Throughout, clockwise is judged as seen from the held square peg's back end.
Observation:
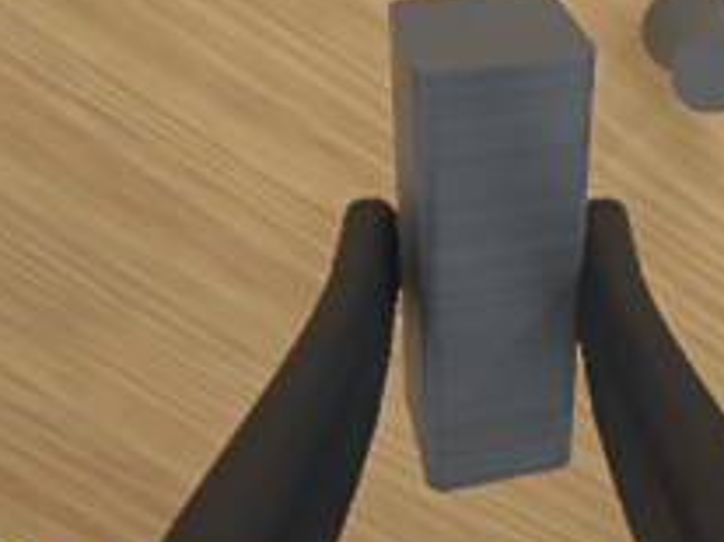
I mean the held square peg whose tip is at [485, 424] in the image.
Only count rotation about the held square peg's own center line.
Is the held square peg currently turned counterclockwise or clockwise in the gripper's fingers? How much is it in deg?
counterclockwise, 14°
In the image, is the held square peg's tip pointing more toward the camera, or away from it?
away
